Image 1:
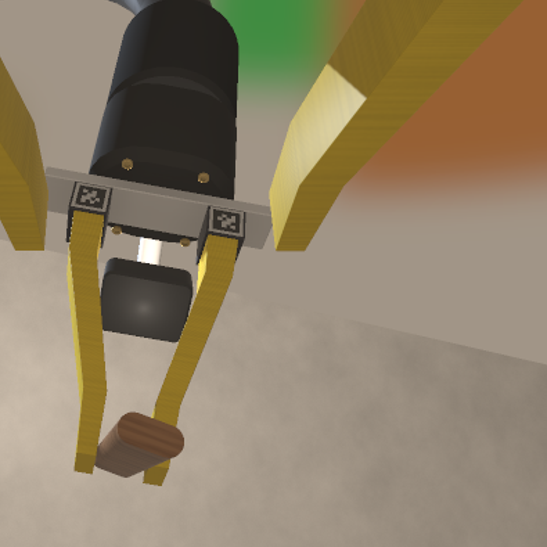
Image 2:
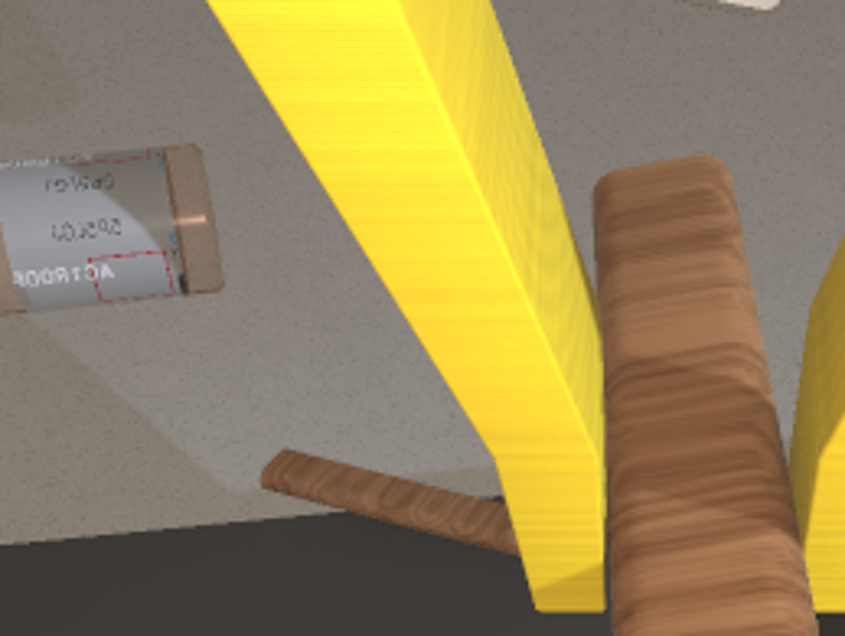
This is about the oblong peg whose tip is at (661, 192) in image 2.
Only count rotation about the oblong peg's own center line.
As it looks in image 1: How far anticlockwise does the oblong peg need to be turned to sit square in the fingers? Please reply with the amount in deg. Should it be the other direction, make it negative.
10
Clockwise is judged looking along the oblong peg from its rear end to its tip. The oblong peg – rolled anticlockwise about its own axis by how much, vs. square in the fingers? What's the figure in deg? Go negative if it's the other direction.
10
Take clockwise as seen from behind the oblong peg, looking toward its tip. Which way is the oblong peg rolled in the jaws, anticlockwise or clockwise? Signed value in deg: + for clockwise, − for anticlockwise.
-10
